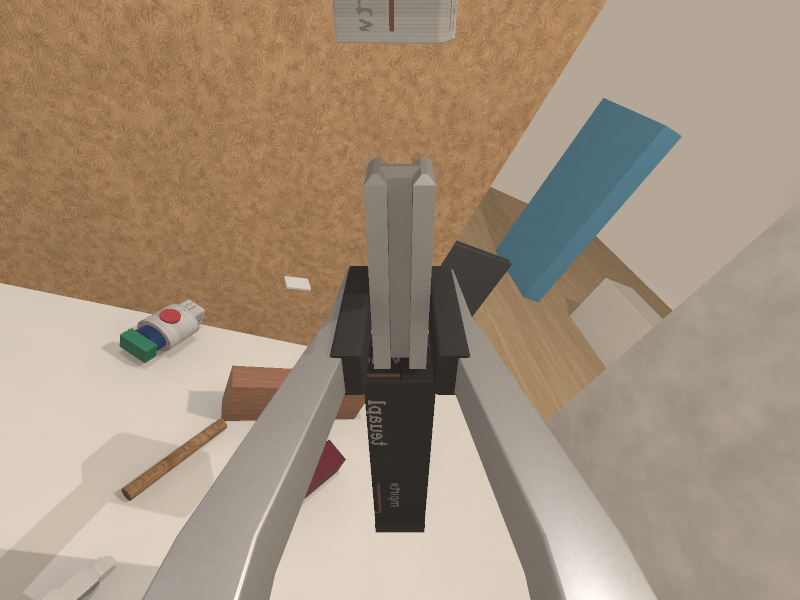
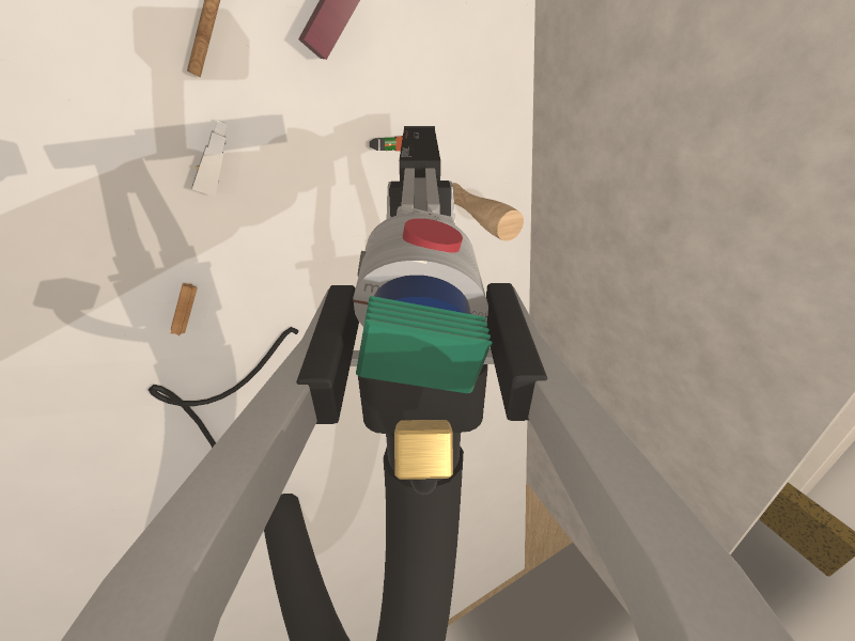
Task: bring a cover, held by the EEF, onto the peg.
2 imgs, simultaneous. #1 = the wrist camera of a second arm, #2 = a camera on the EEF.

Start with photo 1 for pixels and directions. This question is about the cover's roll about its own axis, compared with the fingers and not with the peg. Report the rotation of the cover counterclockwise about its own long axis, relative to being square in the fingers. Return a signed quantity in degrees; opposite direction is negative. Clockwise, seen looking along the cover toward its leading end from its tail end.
-13

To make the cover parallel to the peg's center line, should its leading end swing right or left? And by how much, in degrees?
0 degrees

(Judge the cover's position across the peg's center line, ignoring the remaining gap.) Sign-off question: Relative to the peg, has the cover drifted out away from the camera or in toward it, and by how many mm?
Out away from the camera, 4.5 mm

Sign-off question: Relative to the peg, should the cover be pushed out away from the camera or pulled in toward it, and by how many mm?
In toward the camera, 4.5 mm

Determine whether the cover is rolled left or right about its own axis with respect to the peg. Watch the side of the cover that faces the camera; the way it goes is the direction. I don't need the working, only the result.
left
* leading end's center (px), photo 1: [399, 40]
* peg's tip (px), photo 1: [399, 165]
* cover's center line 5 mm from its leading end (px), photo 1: [399, 11]
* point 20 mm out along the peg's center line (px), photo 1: [399, 67]
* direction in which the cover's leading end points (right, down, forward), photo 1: [0.00, 0.80, 0.59]
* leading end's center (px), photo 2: [420, 237]
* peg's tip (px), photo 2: [420, 224]
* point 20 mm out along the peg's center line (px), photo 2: [421, 243]
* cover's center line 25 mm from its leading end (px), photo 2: [421, 268]
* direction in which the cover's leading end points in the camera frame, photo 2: [-0.02, -0.57, 0.82]
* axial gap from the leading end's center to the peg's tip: 24.3 mm
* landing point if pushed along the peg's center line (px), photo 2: [420, 214]
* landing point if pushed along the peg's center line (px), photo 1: [399, 159]

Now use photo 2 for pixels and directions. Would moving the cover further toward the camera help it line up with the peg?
No

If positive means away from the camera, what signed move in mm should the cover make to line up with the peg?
+4.5 mm
